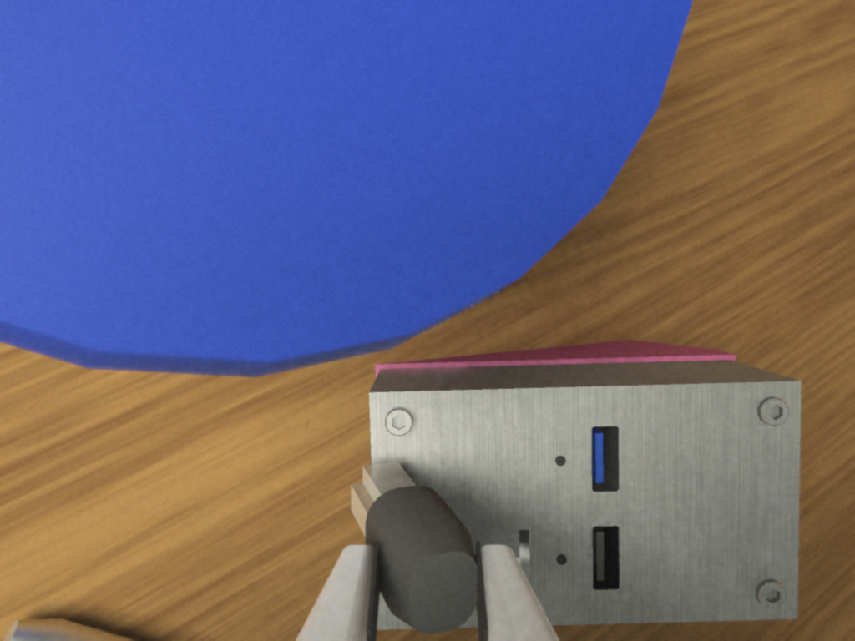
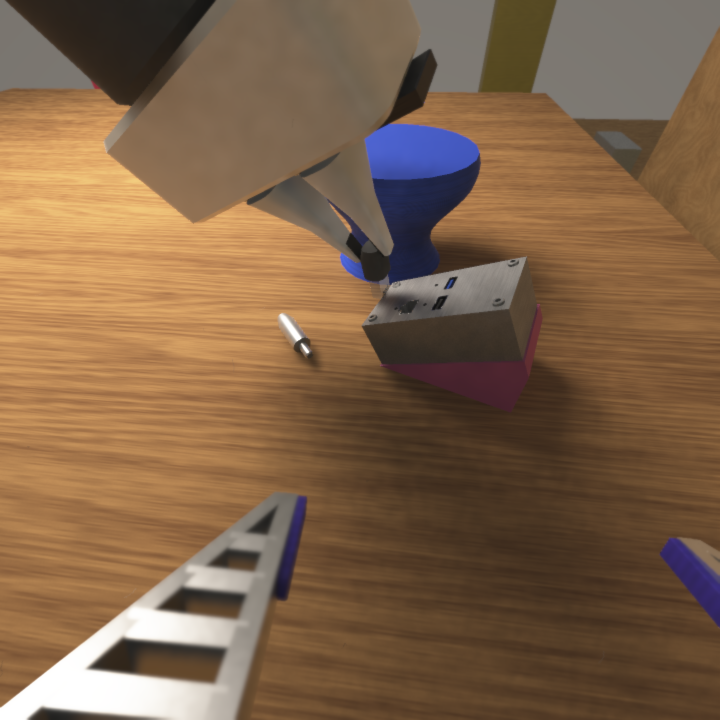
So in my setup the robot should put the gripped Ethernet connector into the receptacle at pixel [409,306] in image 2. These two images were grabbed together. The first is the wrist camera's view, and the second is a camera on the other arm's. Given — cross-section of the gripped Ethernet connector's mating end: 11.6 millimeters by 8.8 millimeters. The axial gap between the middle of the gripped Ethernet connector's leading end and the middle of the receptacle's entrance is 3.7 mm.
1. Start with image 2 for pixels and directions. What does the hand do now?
Tilt the gripped Ethernet connector's back end 11° left and 18° to the far side, pivoting on its tip. Move the gripped Ethernet connector 11 mm right and 27 mm to the near side. Then push it straight in.
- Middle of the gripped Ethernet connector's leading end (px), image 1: (379, 492)
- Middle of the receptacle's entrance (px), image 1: (511, 560)
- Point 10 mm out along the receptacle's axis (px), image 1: (518, 584)
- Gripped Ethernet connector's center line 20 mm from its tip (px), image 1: (414, 546)
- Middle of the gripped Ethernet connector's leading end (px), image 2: (381, 292)
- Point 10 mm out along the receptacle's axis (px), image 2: (402, 291)
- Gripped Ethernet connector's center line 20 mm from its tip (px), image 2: (376, 265)
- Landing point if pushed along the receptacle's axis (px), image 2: (383, 297)
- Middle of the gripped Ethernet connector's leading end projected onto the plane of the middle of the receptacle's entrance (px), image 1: (381, 486)
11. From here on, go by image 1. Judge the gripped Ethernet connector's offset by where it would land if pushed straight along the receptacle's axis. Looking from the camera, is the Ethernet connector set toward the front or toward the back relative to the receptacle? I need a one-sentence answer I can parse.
It is set toward the front.
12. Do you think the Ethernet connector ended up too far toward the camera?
Yes
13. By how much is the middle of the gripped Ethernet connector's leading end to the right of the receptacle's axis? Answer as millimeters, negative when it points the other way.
-24
